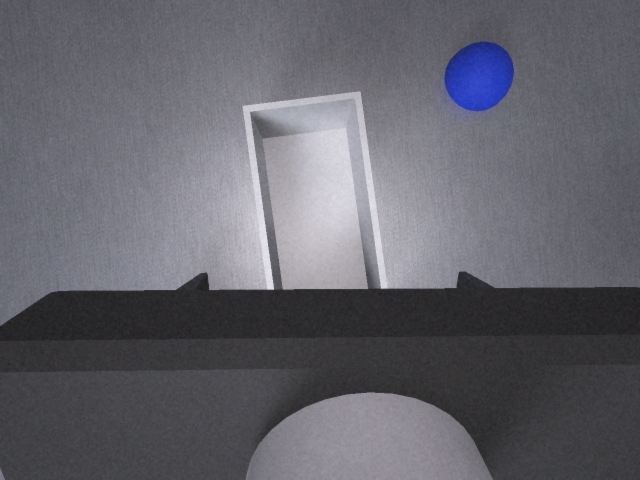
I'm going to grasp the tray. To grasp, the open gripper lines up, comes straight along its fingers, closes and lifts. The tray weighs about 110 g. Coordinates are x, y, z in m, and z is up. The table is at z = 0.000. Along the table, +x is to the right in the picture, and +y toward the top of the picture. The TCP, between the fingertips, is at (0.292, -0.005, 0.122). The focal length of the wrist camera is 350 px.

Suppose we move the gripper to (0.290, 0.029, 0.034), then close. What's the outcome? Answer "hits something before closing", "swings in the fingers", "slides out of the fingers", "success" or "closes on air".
success

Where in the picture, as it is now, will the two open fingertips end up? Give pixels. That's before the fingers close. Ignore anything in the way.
(243, 216) and (400, 216)

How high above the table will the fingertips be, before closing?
0.034 m
